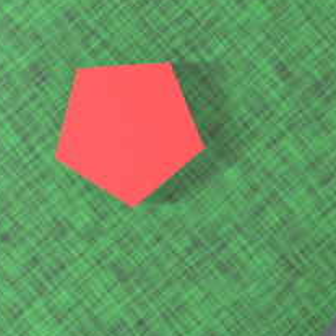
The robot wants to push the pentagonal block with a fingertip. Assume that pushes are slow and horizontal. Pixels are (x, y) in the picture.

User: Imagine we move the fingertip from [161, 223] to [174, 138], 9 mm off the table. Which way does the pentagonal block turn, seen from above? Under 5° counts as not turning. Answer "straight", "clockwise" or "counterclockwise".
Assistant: counterclockwise

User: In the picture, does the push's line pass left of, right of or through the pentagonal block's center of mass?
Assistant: Right of it

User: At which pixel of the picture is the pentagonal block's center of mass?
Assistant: [126, 128]

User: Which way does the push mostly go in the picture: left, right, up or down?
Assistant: up
